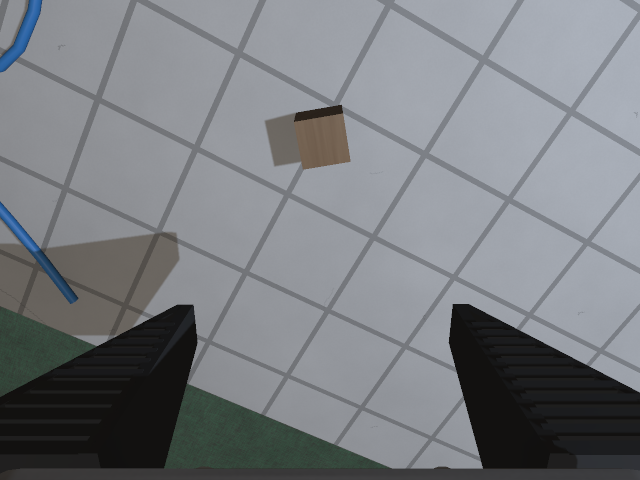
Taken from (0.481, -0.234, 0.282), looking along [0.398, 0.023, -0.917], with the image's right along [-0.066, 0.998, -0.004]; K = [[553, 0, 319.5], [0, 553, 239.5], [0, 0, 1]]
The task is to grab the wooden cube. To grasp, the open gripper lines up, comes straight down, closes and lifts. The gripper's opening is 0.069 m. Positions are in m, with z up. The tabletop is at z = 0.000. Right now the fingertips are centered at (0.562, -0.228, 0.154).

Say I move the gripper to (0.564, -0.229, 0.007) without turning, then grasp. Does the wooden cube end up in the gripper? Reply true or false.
false
